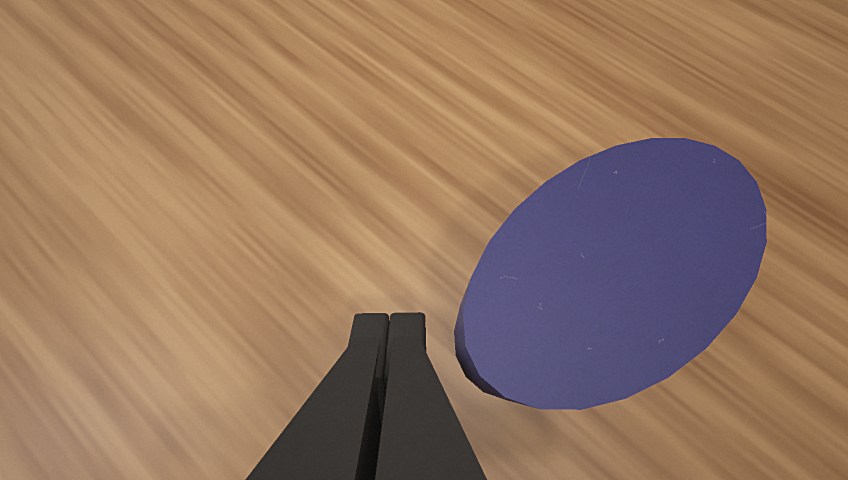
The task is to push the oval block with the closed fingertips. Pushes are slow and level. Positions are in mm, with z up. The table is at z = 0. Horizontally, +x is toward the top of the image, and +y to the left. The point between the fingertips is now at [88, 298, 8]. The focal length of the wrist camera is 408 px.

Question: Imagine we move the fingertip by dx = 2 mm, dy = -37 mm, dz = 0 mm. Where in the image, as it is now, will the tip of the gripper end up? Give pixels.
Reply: [533, 334]

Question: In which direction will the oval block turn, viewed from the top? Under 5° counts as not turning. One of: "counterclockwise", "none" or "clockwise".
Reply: counterclockwise
